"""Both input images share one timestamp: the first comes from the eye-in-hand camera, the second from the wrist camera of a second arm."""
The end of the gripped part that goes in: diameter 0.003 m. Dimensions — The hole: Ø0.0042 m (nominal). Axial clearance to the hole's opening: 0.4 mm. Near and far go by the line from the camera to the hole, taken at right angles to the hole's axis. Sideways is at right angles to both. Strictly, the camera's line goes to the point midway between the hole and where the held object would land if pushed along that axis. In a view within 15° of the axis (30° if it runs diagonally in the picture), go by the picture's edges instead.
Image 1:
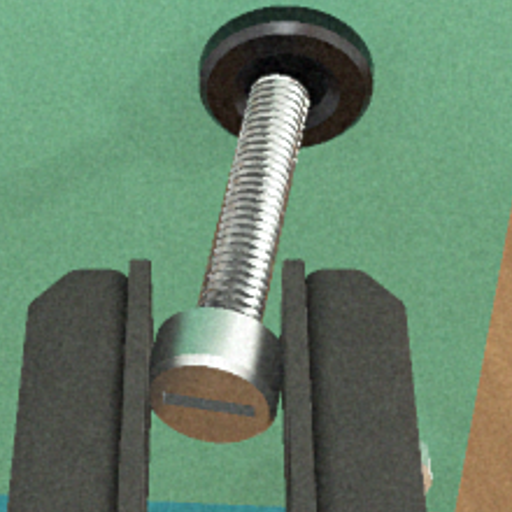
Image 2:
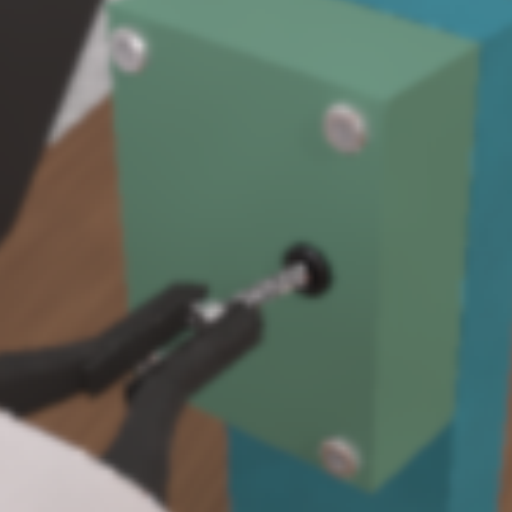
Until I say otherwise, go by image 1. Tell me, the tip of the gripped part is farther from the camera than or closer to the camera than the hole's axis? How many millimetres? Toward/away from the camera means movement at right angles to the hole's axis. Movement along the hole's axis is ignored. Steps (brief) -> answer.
Image 1: tip at (280, 95), hole at (285, 92)
Image 2: tip at (299, 273), hole at (302, 273)
Let g be the gap along the axis, d the offset away from image 1's camera, and s the offset to the right in image 1
s ≈ -0.3 mm
In image 1 it looks 0.1 mm out along the axis: 0.68 g + 0.73 d = 0.1
In image 2 it looks -0.3 mm across the axis (down is positive): 0.71 d + 0.7 s = -0.3
Solving: g = 0.3 mm, d = -0.1 mm
So: closer, 0.1 mm
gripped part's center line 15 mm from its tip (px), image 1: (225, 329)
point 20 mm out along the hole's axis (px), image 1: (283, 425)
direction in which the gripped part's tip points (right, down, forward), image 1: [0.18, -0.63, 0.76]
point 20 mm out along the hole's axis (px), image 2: (213, 337)
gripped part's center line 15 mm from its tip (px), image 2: (221, 314)
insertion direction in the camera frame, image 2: [0.56, -0.44, 0.71]
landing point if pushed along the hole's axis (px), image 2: (301, 272)
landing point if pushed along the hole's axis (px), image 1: (280, 90)
